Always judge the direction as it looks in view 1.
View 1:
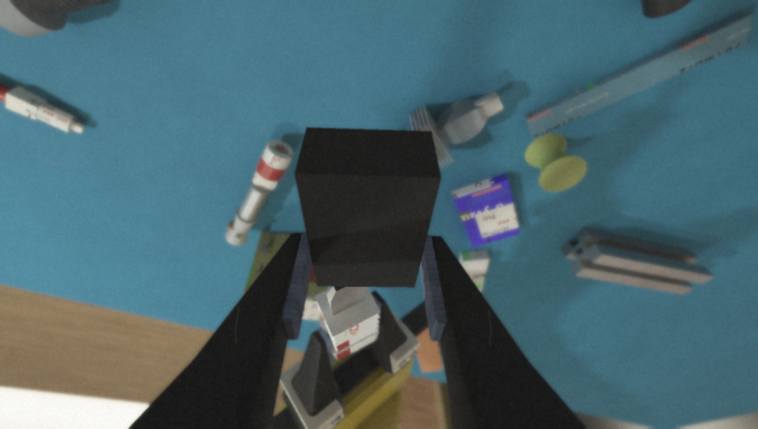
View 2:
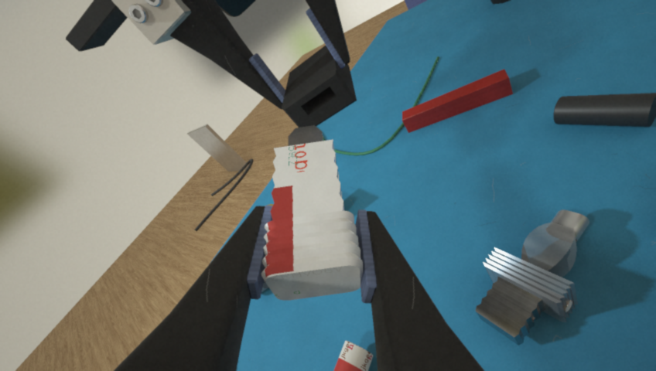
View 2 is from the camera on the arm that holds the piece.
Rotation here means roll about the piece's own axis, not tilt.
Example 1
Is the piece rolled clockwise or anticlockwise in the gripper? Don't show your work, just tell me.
Clockwise
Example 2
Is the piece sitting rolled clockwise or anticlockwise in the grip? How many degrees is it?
Clockwise, 10°
